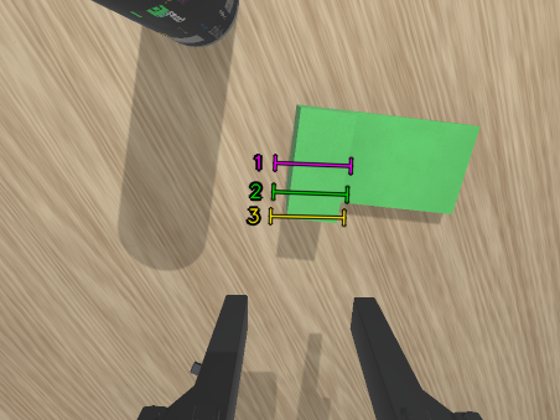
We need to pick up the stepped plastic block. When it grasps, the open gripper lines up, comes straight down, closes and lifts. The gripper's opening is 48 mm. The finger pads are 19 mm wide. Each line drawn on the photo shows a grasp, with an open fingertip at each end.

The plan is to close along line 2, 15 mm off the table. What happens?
It's held firmly, and lifts cleanly.
